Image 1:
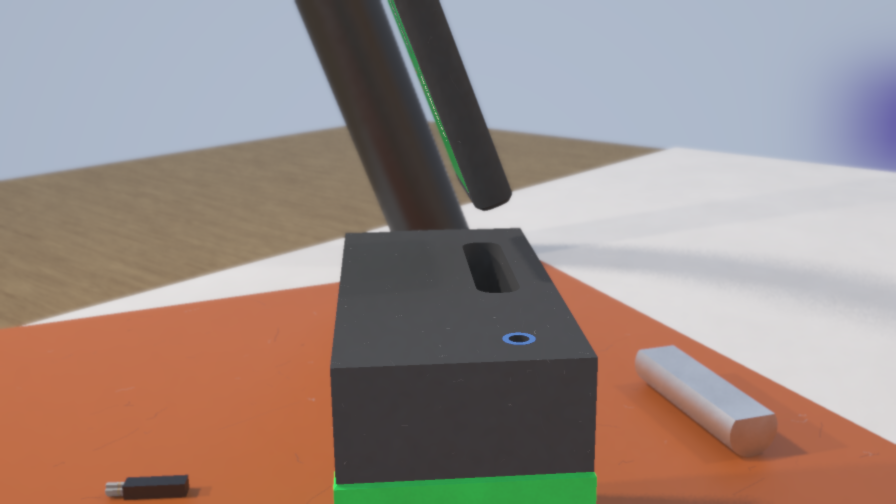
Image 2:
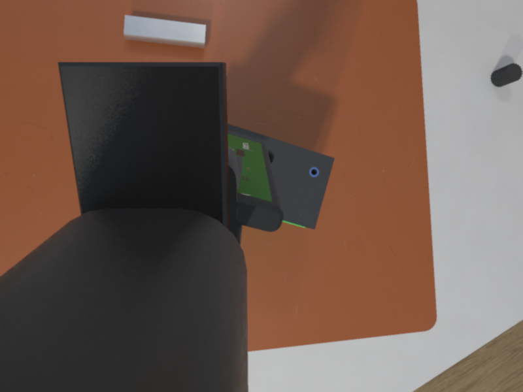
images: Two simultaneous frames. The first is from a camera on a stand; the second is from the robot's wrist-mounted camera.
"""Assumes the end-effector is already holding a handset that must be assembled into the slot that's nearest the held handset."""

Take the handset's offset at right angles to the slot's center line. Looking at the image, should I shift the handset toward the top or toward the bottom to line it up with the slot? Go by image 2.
Shift it toward the bottom of the image.
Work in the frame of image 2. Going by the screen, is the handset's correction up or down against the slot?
The correction is down on the screen.
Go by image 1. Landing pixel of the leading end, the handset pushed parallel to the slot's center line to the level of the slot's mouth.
(485, 256)
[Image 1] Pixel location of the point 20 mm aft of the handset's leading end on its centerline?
(458, 122)
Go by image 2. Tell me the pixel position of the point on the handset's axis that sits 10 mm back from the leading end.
(231, 144)
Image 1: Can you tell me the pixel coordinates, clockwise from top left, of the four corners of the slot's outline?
(460, 243), (498, 241), (522, 292), (477, 293)
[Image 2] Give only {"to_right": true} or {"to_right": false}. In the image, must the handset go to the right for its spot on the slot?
{"to_right": true}
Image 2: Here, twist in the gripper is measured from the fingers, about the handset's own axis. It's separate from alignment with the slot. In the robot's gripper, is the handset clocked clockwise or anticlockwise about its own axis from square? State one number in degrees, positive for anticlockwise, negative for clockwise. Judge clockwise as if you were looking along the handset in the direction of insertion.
-16
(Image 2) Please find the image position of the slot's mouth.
(241, 149)
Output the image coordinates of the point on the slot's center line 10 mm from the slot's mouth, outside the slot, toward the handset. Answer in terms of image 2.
(243, 147)
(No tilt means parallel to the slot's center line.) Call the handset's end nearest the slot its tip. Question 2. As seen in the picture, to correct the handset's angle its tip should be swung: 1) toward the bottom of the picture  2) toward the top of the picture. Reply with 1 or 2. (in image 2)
1
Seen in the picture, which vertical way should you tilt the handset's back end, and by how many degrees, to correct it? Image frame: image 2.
Up, 20°
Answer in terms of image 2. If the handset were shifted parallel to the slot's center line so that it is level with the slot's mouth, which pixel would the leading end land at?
(229, 145)
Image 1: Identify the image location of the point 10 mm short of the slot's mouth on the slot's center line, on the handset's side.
(489, 229)
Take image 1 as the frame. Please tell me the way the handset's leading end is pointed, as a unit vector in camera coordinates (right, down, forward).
[0.36, 0.89, 0.28]
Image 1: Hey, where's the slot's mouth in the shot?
(489, 265)
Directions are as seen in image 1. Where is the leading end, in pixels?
(485, 190)
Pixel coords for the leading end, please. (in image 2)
(231, 141)
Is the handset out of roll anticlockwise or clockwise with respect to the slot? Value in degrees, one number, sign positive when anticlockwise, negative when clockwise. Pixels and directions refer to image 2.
+2
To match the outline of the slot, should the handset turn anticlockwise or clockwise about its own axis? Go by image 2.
clockwise
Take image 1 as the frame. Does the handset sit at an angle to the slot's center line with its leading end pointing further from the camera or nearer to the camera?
further
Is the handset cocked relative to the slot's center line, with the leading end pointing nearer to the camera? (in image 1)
no
